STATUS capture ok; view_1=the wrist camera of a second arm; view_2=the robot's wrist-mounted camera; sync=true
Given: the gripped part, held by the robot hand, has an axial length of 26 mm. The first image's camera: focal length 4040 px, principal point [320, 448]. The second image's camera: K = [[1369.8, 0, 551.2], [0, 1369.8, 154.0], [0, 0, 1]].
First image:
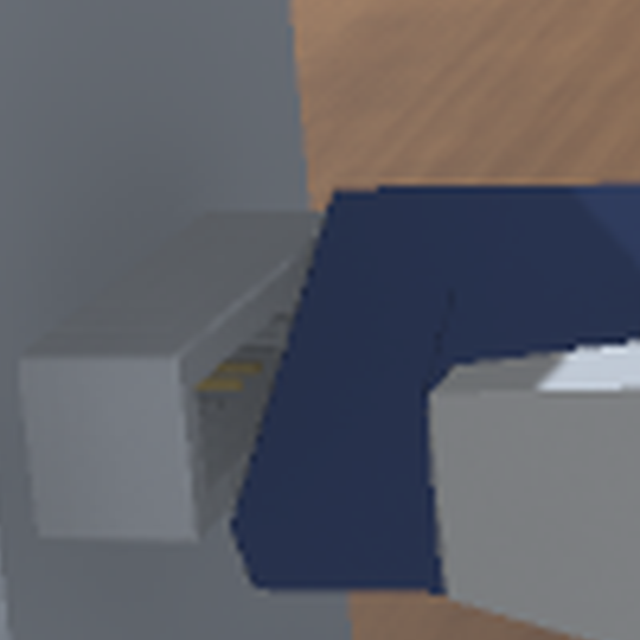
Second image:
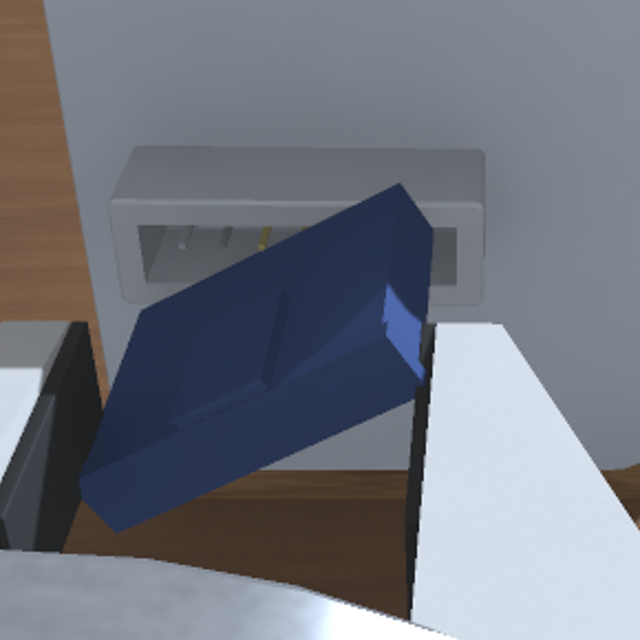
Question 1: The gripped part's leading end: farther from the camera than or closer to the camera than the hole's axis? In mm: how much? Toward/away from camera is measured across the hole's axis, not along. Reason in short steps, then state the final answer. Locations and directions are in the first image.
The first image: leading end at [292, 383], hole at [279, 367]
The second image: leading end at [285, 269], hole at [299, 255]
Let g be the gap along the axis, d the offset away from the first image's camera, and s the offset downward in the first image
s ≈ 1.1 mm
In the first image it looks 0.9 mm out along the axis: 0.94 g + 0.33 d = 0.9
In the second image it looks -1.1 mm across the axis (right is positive): 1.0 d - 0.06 s = -1.1
Solving: g = 1.3 mm, d = -1.0 mm
So: closer, 1.0 mm
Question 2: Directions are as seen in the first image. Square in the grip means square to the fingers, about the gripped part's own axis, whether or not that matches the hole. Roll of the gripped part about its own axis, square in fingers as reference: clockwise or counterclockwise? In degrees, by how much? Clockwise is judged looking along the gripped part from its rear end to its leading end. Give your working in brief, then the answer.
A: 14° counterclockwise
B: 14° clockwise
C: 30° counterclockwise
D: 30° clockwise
Across its leading end, its midline runs from [239, 558] to [342, 220]
Square in the fingers, that would run from [216, 454] to [361, 319]
So it's rolled about 30° counterclockwise
So: C
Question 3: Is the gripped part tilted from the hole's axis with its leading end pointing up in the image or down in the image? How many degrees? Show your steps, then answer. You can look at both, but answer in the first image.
Leading end at [292, 383]
10 mm back along its center line: [427, 383]
If it were straight, that would be at [427, 383]
The difference has a component of 0.0 px down in the image
At about 14.32 px/mm, that's 0.0 / 14.32 = 0.0 mm
Its rear end leans asin(0.0 / 10) = 0° that way
So: 0°
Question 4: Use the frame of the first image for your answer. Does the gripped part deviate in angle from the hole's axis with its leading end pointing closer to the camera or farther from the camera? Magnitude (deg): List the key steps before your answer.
If it were straight, the gripped part would be seen about 71° from end-on
It's seen about 71° from end-on
Its rear end leans 71 - 71 = 0°
So: 0°
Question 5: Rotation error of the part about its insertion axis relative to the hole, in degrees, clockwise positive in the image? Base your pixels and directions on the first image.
-30
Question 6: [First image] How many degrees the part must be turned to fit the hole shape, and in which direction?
30° clockwise
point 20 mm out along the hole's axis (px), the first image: [551, 367]
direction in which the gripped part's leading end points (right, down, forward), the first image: [-0.95, -0.01, 0.32]
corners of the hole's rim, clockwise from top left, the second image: [137, 225], [456, 227], [456, 285], [145, 283]
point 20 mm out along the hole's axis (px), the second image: [272, 378]
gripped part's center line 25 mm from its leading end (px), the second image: [247, 430]
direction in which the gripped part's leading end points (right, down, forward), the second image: [-0.03, -0.51, 0.86]
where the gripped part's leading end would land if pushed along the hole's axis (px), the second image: [287, 261]
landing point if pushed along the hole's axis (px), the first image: [274, 383]
